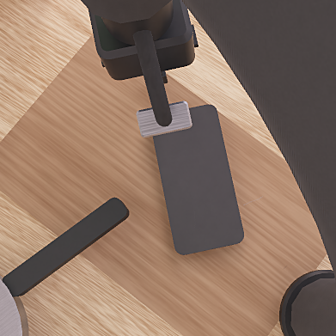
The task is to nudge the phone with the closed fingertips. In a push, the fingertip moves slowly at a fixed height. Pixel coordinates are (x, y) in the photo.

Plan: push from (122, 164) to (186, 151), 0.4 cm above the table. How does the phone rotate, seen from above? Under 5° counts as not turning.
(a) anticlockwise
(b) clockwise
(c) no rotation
b

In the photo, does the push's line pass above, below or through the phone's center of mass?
Above it

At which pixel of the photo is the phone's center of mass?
(196, 178)
